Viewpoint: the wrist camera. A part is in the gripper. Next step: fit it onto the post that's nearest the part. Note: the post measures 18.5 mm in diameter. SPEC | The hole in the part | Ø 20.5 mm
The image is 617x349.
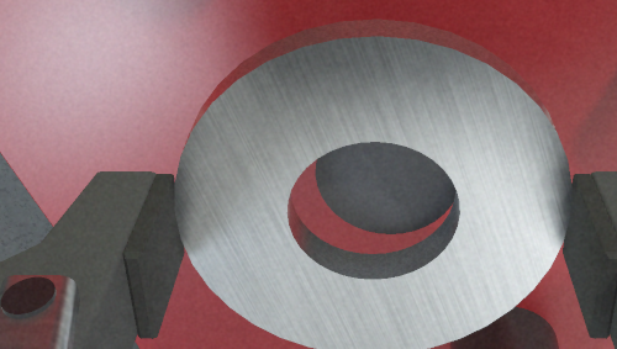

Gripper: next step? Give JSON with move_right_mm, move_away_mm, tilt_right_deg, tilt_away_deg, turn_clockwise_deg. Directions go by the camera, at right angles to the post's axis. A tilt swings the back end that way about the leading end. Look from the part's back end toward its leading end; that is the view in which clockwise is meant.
{"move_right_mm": 1.7, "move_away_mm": -0.4, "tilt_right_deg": -4, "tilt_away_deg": -1, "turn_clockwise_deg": 0}

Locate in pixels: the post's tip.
(387, 175)

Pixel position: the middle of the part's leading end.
(373, 190)

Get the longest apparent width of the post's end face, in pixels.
146 px

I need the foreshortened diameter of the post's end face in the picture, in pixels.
121 px

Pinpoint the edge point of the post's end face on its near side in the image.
(393, 113)

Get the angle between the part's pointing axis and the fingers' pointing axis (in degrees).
1 deg

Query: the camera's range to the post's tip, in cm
9.9 cm

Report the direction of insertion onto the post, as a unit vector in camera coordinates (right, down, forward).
[0.06, -0.43, 0.90]

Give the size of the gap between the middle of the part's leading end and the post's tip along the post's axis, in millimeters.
3 mm

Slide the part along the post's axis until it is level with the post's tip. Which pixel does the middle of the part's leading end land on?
(374, 177)
